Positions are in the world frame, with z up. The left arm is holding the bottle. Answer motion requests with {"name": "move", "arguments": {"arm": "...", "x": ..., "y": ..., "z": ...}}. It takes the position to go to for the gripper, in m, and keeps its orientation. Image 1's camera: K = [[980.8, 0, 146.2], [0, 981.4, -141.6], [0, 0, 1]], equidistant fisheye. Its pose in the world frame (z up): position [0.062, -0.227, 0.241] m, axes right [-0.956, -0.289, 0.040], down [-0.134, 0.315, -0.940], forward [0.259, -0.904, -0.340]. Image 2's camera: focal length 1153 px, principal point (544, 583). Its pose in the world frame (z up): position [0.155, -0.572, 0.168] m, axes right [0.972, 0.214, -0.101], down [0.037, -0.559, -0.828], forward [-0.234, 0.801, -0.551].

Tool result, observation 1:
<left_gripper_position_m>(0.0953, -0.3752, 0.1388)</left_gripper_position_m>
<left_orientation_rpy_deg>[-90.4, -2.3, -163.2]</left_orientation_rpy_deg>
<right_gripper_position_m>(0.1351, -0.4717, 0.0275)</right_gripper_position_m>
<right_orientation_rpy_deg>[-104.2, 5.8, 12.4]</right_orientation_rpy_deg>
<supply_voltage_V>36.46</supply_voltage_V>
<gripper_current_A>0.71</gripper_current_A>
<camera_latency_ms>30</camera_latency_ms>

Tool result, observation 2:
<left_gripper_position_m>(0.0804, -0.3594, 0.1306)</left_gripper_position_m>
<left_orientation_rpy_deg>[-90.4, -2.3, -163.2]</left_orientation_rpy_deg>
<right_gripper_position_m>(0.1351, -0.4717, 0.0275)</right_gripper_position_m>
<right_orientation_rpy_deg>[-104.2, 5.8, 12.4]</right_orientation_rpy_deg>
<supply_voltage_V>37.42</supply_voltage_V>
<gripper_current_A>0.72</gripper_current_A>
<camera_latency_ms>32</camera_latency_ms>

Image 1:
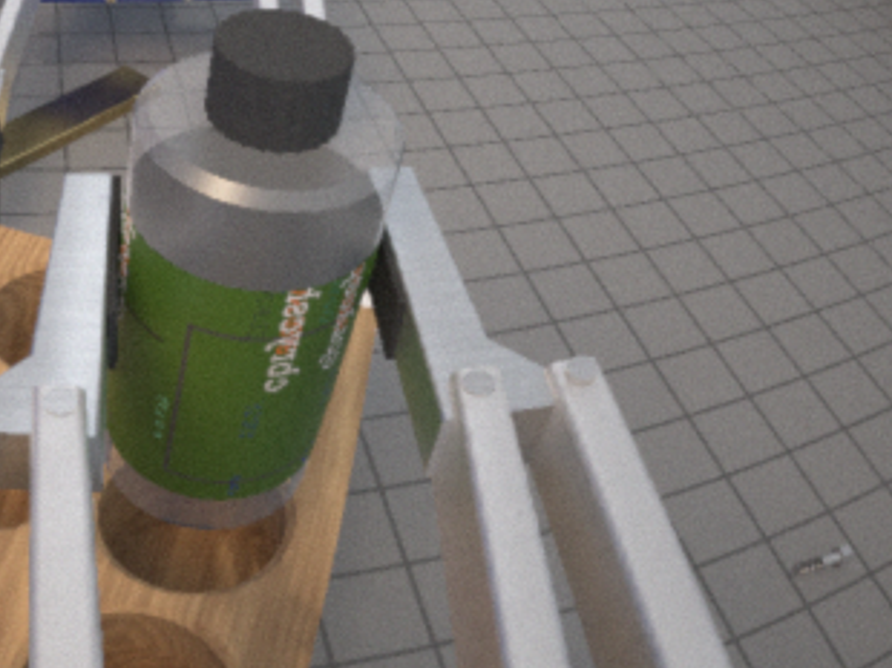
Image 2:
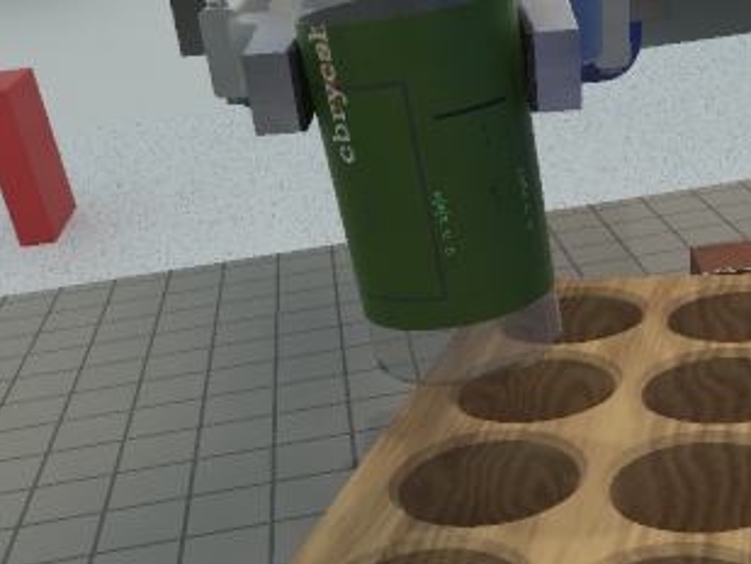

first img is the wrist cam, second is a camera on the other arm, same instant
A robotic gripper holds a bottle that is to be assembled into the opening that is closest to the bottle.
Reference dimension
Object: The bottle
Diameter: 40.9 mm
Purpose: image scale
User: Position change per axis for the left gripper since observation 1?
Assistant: (-0.0149, 0.0158, -0.0082)
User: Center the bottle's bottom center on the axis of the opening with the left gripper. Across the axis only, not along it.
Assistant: {"name": "move", "arguments": {"arm": "left", "x": 0.0814, "y": -0.3627, "z": 0.1306}}
